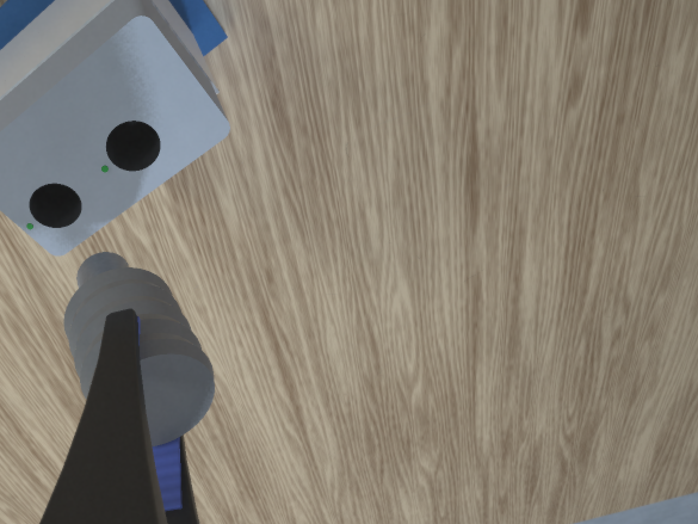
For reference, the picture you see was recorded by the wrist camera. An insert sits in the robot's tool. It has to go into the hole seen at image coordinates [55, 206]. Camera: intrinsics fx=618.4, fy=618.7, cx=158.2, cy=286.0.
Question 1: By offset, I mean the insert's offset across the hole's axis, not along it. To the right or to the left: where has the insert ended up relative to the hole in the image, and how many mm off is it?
To the right, 13.1 mm
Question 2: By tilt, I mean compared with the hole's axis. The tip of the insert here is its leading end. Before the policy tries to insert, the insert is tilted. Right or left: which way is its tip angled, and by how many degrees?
Left, 10 degrees
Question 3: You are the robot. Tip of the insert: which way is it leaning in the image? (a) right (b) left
b
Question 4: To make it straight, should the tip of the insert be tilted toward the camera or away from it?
The tip should be tilted 6° toward the camera.
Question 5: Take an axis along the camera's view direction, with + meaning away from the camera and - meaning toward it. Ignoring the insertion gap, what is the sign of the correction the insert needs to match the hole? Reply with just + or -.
-
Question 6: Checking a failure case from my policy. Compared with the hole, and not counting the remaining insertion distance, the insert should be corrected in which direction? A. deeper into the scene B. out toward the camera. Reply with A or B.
B
